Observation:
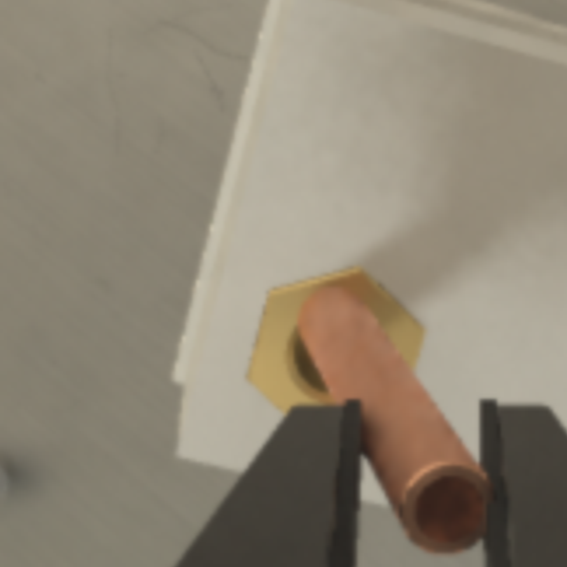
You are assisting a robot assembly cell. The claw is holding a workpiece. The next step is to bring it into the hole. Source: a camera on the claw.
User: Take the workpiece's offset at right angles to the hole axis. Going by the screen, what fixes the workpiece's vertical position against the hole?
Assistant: Bring it lower
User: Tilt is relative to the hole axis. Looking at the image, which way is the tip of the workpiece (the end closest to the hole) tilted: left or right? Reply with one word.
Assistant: left
